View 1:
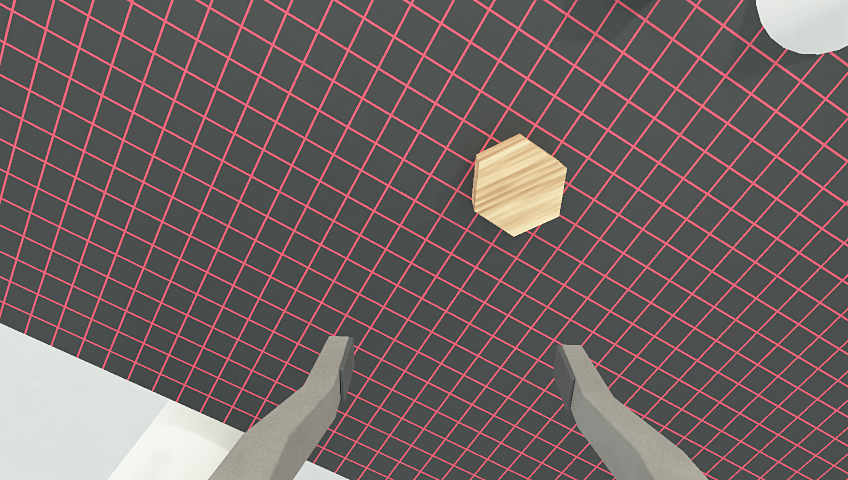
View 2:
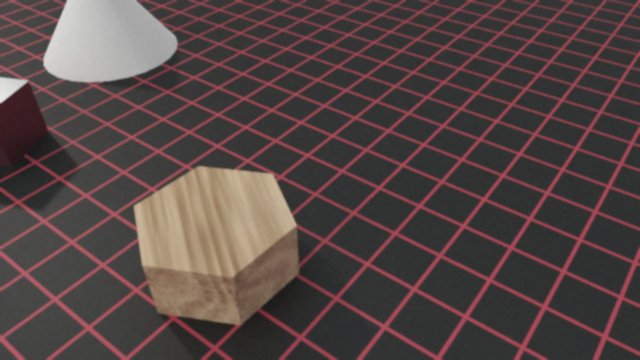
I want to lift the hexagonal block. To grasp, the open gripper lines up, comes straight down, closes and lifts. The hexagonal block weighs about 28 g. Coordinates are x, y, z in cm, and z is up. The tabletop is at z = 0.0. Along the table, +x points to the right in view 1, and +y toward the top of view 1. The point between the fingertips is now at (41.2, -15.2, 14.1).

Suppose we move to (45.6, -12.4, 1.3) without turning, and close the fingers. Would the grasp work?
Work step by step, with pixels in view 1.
Open fingertips: (462, 185) and (584, 189)
Their height above the table: 1.3 cm
Way in: clear.
The fingers overlap it by 1.0 cm from their tips.
Width at the pads: 4.7 cm
Once gripped, the pads press on it head-on.
Weight: about 28 g
Center of mass: (516, 184), 0.1 cm horizontally from the middle of where it's gripped
The pads can hold that.
Answer: Yes.

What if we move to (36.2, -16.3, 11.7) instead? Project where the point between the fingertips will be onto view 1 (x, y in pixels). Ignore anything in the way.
(329, 341)

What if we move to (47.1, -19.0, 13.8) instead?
(605, 435)
